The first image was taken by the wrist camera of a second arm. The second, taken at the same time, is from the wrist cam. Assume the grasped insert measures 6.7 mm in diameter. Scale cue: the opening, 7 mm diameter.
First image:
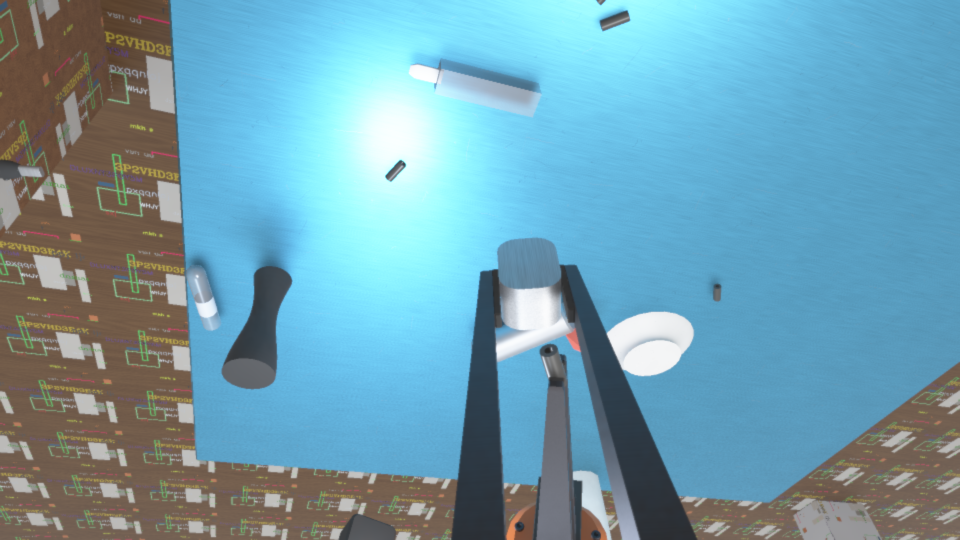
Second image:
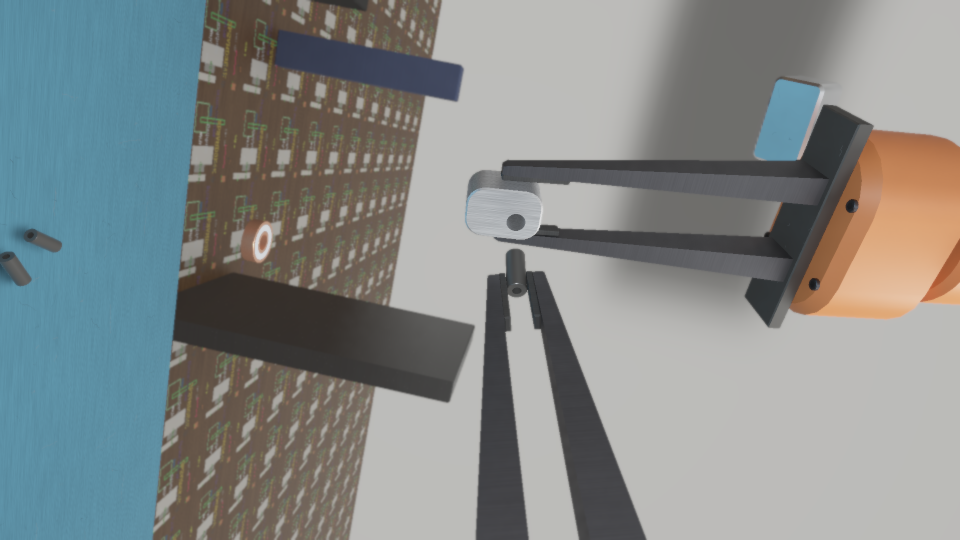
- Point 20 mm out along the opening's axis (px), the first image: (539, 354)
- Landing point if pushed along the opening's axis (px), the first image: (548, 310)

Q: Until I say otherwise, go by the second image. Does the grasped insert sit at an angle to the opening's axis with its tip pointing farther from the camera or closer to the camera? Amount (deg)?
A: Closer, 12°

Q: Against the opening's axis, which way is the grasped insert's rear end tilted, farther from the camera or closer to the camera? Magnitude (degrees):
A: Farther, 12°
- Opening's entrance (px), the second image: (515, 222)

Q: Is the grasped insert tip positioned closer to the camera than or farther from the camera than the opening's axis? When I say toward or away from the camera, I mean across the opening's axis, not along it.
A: Farther

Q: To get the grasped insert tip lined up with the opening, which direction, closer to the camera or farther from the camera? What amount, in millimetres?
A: Closer, 3.1 mm
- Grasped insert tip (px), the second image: (515, 255)
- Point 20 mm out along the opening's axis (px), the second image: (517, 249)
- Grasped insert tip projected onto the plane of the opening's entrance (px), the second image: (513, 230)
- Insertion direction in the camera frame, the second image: [0.02, -0.52, 0.85]
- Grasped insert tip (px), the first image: (548, 350)
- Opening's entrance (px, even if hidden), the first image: (538, 311)
